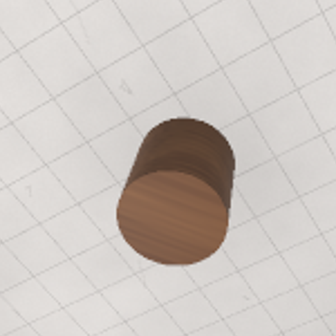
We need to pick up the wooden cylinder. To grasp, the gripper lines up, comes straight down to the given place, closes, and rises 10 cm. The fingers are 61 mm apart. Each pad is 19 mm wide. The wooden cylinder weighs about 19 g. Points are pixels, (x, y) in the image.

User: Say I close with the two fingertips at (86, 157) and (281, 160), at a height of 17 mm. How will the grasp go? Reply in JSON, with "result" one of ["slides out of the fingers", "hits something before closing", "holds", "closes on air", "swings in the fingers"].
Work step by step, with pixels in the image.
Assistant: Way in: clear.
The fingers overlap it by 21 mm from their tips.
Width at the pads: 31 mm
Once gripped, the pads press on it about 10° from head-on.
Weight: about 19 g
Center of mass: (180, 189), 10 mm horizontally from the middle of where it's gripped
The pads can hold that.
Answer: {"result": "holds"}
